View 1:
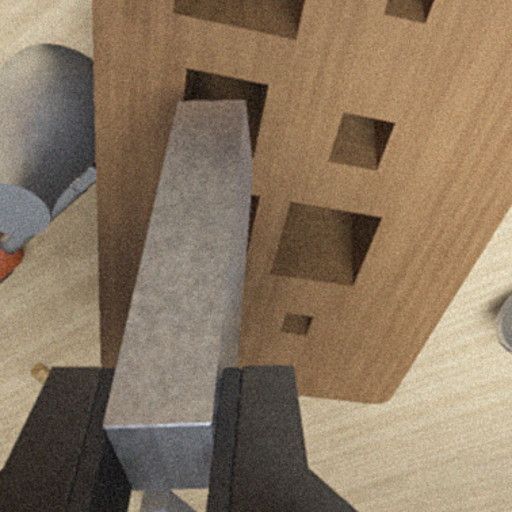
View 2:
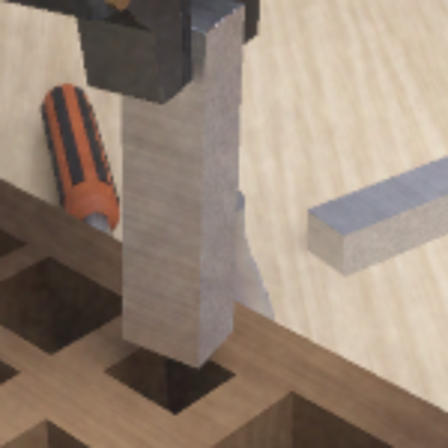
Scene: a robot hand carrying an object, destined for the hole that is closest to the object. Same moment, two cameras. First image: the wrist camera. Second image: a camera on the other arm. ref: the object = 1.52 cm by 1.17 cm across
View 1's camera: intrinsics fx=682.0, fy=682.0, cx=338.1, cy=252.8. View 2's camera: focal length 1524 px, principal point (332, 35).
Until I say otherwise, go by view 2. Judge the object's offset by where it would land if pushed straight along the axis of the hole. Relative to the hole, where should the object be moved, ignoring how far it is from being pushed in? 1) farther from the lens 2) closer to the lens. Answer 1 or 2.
1

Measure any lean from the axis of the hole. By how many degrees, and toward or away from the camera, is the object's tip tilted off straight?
3.8 degrees, away from the camera.

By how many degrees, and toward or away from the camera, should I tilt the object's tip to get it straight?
3.8 degrees, toward the camera.

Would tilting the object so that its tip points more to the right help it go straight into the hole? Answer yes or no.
yes

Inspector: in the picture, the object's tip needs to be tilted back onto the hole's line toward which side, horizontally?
Right

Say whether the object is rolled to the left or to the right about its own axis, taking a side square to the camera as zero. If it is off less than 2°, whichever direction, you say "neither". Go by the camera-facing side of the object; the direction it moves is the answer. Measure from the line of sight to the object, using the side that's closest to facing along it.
Left

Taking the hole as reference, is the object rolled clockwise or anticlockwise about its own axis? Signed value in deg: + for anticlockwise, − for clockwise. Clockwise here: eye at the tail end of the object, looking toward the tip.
14.0

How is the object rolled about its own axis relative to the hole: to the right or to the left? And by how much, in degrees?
14.0° right
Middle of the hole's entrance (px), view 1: (222, 116)
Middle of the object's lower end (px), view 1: (217, 135)
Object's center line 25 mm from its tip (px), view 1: (203, 229)
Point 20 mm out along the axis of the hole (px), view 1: (210, 187)
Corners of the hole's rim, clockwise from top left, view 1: (186, 67), (269, 84), (253, 158), (179, 145)
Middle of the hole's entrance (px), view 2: (169, 373)
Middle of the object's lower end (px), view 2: (178, 335)
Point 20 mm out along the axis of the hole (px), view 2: (165, 277)
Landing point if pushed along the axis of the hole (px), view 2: (179, 377)
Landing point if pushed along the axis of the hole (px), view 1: (222, 106)

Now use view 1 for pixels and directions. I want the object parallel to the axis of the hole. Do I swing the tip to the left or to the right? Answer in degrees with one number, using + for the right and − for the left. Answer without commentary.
0.8
